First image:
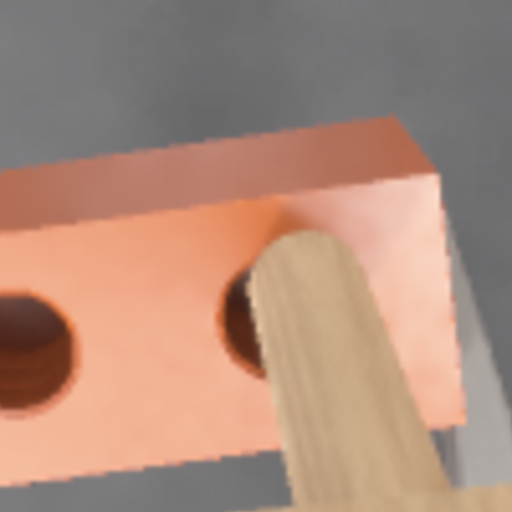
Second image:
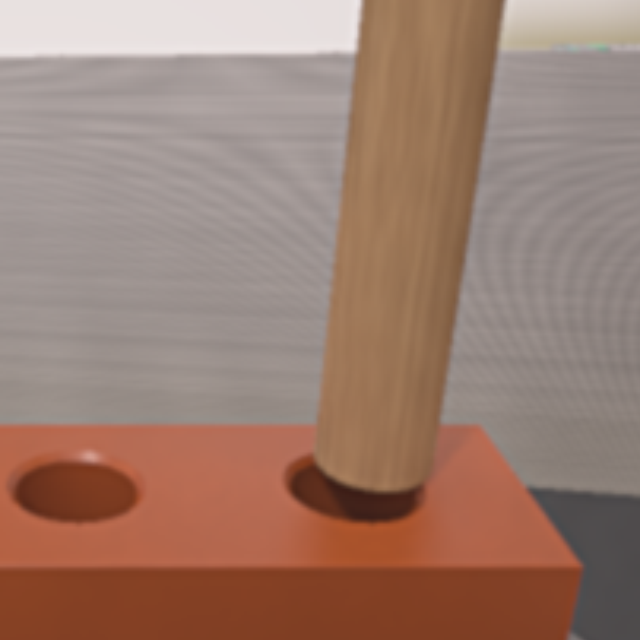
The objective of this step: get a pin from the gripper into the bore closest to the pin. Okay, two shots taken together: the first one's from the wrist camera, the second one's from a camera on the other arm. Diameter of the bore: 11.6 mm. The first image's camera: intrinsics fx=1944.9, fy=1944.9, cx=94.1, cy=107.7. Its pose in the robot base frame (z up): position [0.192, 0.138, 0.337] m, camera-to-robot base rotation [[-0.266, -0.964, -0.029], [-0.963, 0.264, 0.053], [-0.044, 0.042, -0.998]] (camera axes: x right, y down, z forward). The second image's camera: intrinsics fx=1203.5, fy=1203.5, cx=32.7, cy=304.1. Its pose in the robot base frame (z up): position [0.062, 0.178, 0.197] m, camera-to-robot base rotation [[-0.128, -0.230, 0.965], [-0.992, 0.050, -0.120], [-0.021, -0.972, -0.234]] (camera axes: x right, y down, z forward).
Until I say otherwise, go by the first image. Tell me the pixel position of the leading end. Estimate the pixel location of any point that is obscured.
(307, 287)

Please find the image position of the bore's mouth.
(284, 317)

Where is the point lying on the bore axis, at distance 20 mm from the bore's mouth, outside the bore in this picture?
(307, 388)

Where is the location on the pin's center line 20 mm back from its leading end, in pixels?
(331, 366)

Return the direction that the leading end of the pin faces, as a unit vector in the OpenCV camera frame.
[0.00, -0.24, 0.97]

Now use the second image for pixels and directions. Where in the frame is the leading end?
(372, 458)

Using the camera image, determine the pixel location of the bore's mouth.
(353, 485)

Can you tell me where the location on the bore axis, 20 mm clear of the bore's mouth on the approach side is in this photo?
(377, 285)

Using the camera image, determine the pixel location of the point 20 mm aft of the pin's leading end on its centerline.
(397, 265)

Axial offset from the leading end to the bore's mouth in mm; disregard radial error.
1 mm

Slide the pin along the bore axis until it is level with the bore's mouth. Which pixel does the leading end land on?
(371, 468)

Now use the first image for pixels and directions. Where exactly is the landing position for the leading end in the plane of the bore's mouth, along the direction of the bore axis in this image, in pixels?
(306, 283)

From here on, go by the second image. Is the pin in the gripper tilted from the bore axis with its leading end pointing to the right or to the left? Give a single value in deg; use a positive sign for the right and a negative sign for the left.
0

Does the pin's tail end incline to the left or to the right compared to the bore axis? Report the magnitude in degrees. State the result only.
0°

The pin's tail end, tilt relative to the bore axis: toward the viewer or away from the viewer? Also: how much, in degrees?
3° toward

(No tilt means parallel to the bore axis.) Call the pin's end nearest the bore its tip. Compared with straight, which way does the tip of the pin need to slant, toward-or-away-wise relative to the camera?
Toward the camera

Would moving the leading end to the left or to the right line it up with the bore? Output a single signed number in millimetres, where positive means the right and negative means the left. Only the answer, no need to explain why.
-1

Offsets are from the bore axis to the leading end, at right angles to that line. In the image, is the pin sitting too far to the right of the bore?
Yes

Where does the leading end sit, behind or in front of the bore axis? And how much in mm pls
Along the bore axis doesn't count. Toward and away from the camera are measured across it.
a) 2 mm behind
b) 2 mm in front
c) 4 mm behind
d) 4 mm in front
c

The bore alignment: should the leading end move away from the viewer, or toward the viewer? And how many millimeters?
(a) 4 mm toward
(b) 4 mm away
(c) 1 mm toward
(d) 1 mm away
a

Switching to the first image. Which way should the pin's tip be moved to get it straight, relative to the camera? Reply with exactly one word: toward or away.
away

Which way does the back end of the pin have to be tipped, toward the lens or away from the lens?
Toward the lens
